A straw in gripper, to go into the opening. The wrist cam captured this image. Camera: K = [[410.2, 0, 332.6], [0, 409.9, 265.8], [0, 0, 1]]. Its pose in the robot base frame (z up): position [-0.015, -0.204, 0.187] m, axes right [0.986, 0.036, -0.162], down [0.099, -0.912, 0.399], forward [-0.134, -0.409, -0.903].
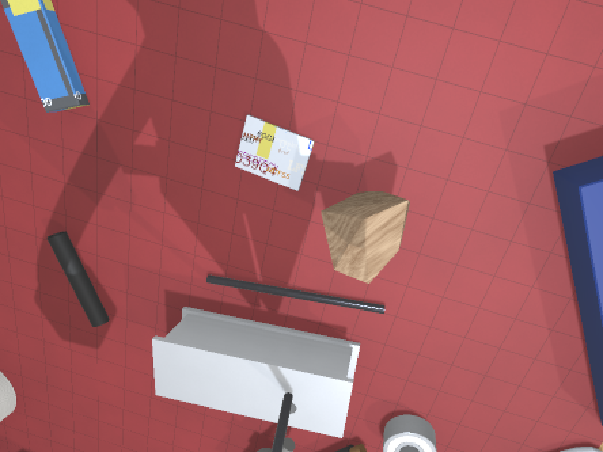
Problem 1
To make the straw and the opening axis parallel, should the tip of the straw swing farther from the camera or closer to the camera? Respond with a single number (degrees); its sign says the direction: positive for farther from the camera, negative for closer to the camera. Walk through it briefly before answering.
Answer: Tip at (288, 396)
30 mm back along its center line: (278, 445)
If it were straight, that would be at (269, 445)
The difference has a component of 2.3 px closer to the camera
At about 1.69 px/mm, that's 2.3 / 1.69 = 1.4 mm
Its tail end leans asin(1.4 / 30) = 3° that way, so its tip points farther from the camera
Final answer: -3
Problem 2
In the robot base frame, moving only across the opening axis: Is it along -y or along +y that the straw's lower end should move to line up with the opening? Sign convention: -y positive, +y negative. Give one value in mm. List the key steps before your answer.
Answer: Move right ≈ 2.2 mm, along [0.96, -0.28, 0.00]
Move farther from the camera ≈ 10.0 mm, along [-0.28, -0.96, 0.00]
y: 2.2 × -0.28 + 10.0 × -0.96 = -10.2 mm
Final answer: 10.2
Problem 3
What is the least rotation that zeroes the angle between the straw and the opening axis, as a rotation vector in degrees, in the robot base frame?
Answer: [1, -7, 0]
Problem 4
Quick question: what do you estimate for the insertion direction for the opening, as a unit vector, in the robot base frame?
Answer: [0.00, 0.00, -1.00]
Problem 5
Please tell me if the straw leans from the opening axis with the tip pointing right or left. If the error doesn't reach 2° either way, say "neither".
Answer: left
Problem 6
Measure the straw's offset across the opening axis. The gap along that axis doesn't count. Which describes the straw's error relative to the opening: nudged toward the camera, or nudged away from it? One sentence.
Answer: It's nudged toward the camera.
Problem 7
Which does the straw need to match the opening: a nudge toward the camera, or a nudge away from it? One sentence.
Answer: It needs a nudge away from the camera.
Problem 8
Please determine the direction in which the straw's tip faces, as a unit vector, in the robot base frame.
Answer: [-0.12, -0.01, -0.99]
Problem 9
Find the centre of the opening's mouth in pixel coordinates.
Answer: (289, 407)
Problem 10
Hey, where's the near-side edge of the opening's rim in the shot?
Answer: (291, 402)
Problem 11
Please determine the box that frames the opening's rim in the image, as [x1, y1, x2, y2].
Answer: [281, 401, 296, 413]
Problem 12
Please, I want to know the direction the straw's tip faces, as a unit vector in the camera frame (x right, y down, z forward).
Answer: [0.04, -0.40, 0.92]
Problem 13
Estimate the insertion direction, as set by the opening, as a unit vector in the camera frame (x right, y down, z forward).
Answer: [0.16, -0.40, 0.90]
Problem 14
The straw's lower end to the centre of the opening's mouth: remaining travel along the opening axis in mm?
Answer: 3.1 mm
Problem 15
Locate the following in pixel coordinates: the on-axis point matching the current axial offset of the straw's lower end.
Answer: (287, 412)
